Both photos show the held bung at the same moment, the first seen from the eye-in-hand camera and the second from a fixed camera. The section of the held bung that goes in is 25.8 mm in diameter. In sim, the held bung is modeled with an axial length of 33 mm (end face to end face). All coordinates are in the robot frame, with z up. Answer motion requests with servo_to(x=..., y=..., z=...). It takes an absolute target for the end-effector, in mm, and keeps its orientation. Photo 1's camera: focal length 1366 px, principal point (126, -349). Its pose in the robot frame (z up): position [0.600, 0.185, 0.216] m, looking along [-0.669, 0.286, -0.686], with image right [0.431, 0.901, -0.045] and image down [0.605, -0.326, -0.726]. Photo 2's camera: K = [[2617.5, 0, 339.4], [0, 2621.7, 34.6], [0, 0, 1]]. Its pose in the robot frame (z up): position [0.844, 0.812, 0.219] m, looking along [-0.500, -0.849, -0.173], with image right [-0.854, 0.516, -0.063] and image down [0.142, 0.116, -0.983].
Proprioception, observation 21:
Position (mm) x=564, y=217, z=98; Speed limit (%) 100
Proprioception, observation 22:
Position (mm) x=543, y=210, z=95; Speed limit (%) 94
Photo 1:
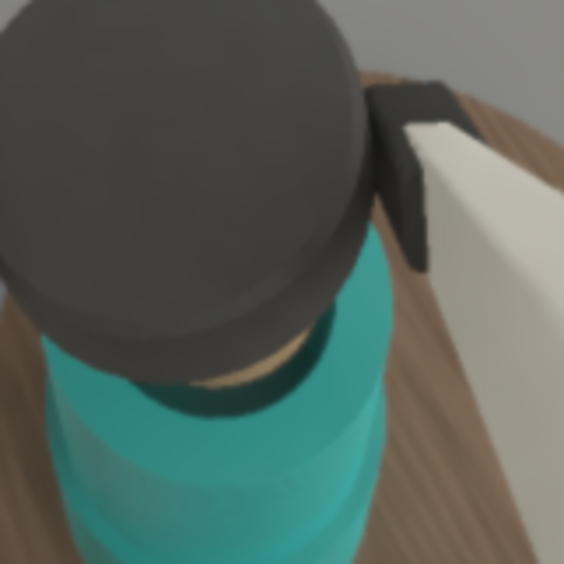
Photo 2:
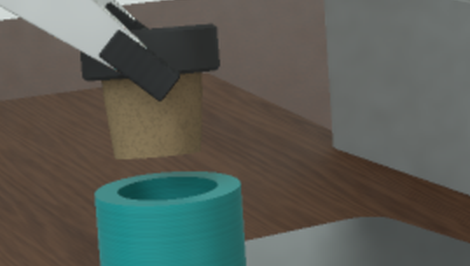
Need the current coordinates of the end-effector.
x=543, y=210, z=95
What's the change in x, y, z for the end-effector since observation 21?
x=-21, y=-7, z=-3
